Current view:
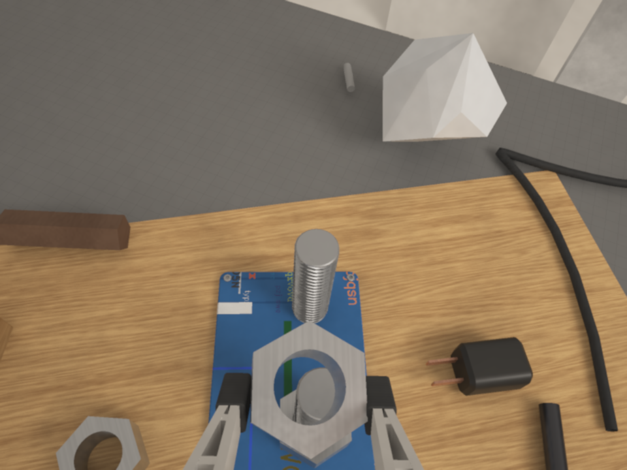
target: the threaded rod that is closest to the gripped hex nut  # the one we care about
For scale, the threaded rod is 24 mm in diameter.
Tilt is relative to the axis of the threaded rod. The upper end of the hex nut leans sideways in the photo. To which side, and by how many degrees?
Right, 5°

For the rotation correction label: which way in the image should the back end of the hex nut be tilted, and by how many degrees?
Left, 5°

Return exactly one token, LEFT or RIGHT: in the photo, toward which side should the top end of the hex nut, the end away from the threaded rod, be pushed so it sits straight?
LEFT

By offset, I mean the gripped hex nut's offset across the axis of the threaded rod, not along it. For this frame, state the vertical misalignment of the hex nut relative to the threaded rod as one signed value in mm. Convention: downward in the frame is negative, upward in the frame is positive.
-7 mm

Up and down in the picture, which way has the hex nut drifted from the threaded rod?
Down

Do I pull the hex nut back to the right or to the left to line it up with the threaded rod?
right

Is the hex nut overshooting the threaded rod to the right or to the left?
left

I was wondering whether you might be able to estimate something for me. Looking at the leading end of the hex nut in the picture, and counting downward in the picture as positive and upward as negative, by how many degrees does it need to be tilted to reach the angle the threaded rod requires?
+10°

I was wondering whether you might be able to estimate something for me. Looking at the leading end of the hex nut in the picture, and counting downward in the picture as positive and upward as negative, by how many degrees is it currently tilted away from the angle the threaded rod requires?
-10°
